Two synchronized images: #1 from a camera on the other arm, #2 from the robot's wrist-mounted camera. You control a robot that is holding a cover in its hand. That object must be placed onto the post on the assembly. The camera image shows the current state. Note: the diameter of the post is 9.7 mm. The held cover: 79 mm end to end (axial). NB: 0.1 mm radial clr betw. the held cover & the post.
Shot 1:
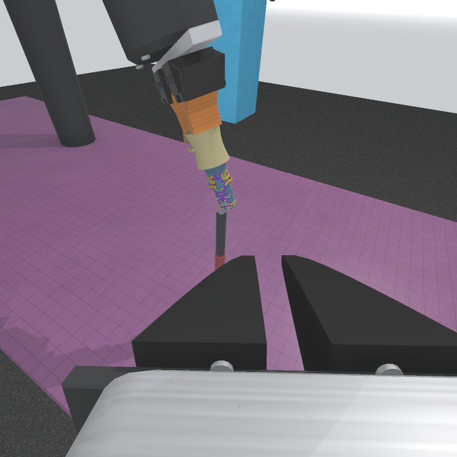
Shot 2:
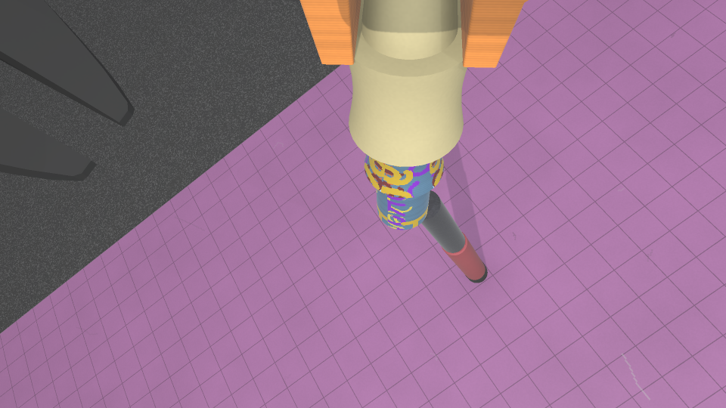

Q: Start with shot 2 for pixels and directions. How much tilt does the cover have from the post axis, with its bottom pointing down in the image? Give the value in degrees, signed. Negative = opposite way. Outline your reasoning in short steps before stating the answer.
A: Bottom at [402, 208]
50 mm back along its center line: [407, 87]
If it were straight, that would be at [338, 138]
The difference has a component of 48.0 px up in the image
At about 4.24 px/mm, that's 48.0 / 4.24 = 11.3 mm
Its tail end leans asin(11.3 / 50) = 13° that way, so its bottom points down in the image
Final answer: 13
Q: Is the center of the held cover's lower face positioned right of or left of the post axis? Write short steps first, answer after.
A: Bottom at [402, 208], post at [424, 202]
Gap along the axis ≈ 8.8 mm
Pushed straight on, it lands at [409, 216]
Its miss has a component of 14.7 px left
Scale that way ≈ 3.16 px/mm
Offset = 14.7 / 3.16 = 4.7 mm
Final answer: left
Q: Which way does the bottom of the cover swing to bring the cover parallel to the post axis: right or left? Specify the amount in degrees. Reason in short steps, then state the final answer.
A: Bottom at [402, 208]
50 mm back along its center line: [407, 87]
If it were straight, that would be at [338, 138]
The difference has a component of 64.1 px right
At about 4.58 px/mm, that's 64.1 / 4.58 = 14.0 mm
Its tail end leans asin(14.0 / 50) = 16° that way, so its bottom points left
Final answer: right, 16°
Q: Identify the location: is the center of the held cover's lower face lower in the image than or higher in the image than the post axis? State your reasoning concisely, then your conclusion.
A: Bottom at [402, 208], post at [424, 202]
Gap along the axis ≈ 8.8 mm
Pushed straight on, it lands at [409, 216]
Its miss has a component of 12.2 px down in the image
Scale that way ≈ 3.07 px/mm
Offset = 12.2 / 3.07 = 4.0 mm
Final answer: lower
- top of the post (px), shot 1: [221, 212]
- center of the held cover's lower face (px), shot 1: [228, 205]
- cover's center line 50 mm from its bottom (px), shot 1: [209, 149]
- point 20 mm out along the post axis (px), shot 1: [222, 193]
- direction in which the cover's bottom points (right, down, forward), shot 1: [0.29, 0.81, 0.50]
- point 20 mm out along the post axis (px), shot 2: [407, 181]
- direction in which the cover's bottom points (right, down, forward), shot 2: [0.04, 0.53, 0.85]
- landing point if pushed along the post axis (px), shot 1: [227, 214]
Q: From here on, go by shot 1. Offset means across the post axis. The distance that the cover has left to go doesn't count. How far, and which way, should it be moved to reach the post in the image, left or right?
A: 5.7 mm left
